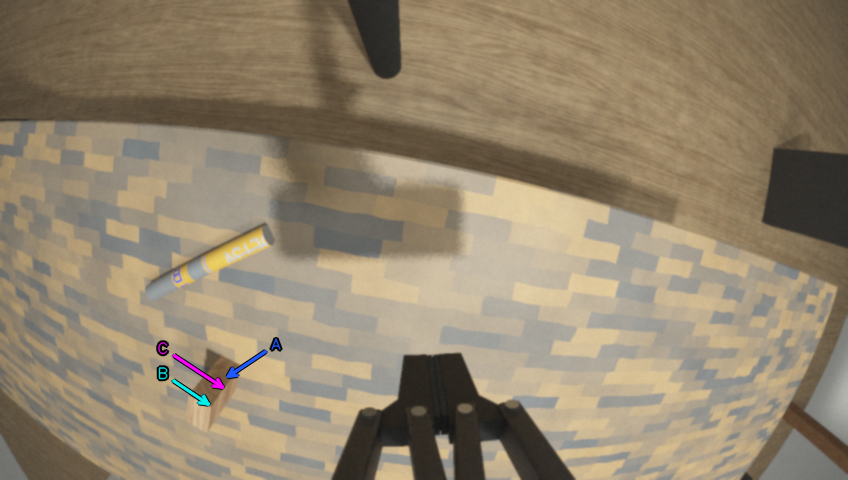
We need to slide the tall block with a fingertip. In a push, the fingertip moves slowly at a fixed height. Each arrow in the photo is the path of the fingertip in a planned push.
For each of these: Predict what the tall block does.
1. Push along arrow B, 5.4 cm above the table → It starts to tip over.
